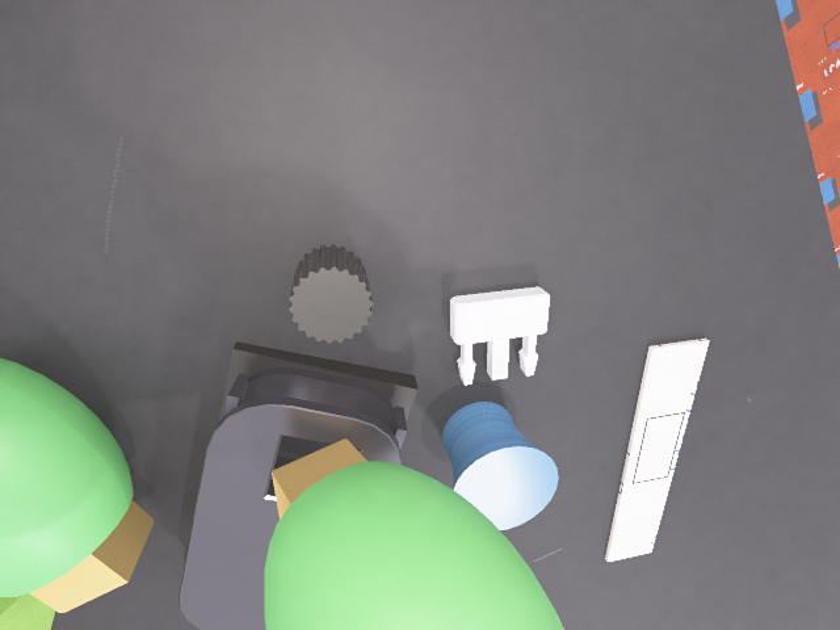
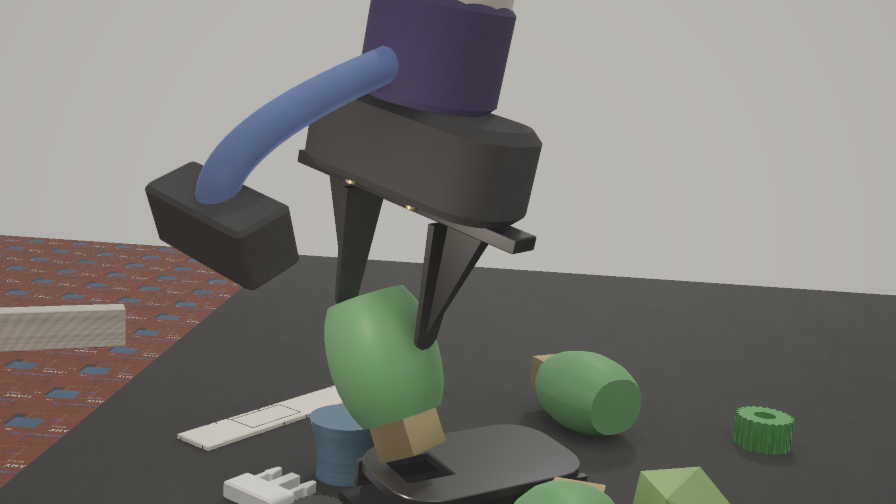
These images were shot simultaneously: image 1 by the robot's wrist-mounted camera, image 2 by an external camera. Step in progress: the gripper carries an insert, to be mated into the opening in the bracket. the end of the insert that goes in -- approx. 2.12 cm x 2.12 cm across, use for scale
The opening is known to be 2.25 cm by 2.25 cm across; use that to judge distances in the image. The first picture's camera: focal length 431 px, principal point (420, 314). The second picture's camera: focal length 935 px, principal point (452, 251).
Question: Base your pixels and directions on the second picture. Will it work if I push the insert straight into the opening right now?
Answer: No. Tilt the insert's back end 23 deg right and 20 deg towards the camera, pivoting on its leading end. Twist it 19 deg clockwise, as seen from its back end. Move the insert 2.9 mm right and 1.7 mm away from the camera. Then push it straight in.
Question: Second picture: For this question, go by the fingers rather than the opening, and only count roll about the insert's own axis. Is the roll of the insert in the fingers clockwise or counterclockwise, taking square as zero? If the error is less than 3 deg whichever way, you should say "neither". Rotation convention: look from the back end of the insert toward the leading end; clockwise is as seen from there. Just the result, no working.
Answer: neither
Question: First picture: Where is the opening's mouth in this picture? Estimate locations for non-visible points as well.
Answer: (312, 474)
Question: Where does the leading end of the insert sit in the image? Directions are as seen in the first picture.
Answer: (313, 483)
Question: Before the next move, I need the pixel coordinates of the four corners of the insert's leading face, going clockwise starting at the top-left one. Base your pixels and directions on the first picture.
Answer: (272, 470), (343, 439), (348, 494), (282, 528)
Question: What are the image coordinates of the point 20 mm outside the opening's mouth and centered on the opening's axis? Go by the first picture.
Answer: (304, 532)
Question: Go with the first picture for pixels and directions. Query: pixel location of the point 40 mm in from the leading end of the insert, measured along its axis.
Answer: (395, 598)
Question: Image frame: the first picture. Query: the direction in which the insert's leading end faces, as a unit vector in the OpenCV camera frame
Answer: [-0.61, -0.31, 0.73]
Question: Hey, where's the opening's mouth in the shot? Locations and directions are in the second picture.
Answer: (418, 466)
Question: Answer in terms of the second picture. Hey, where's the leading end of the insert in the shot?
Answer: (413, 453)
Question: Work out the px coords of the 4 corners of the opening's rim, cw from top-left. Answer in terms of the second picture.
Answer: (383, 459), (427, 451), (454, 473), (409, 482)
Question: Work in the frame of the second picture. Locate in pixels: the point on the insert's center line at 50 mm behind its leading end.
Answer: (379, 342)
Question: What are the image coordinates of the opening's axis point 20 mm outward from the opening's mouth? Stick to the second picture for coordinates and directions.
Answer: (423, 424)
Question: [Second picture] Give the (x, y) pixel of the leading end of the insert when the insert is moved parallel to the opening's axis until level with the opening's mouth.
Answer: (411, 467)
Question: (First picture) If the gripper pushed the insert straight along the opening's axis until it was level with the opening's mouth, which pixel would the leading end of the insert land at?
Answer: (315, 465)
